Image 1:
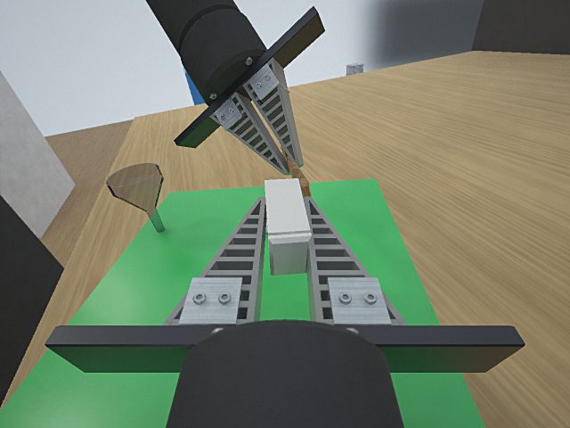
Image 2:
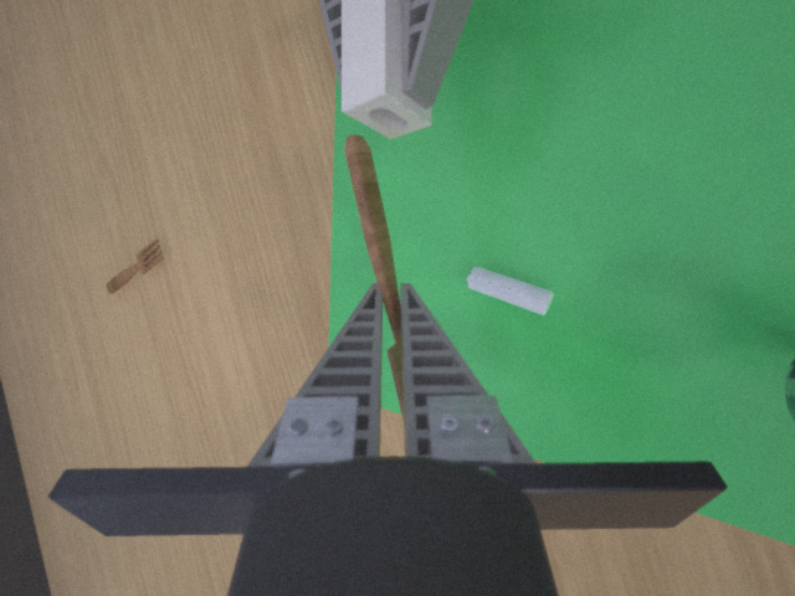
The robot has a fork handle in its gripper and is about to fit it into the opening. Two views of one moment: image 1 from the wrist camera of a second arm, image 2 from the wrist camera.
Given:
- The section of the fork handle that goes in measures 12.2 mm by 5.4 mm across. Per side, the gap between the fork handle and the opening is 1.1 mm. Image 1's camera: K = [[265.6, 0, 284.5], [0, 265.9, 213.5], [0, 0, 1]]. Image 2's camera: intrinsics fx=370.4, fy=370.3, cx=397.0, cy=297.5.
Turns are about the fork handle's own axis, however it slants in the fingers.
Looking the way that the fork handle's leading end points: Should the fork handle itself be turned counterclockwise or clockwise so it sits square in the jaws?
Clockwise
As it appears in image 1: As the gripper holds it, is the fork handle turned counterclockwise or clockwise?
Clockwise
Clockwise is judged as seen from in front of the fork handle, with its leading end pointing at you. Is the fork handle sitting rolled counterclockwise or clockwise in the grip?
Clockwise
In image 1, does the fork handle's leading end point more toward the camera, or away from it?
Toward
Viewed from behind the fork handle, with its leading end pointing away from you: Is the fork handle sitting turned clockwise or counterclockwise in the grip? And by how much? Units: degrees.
Counterclockwise, 26 degrees
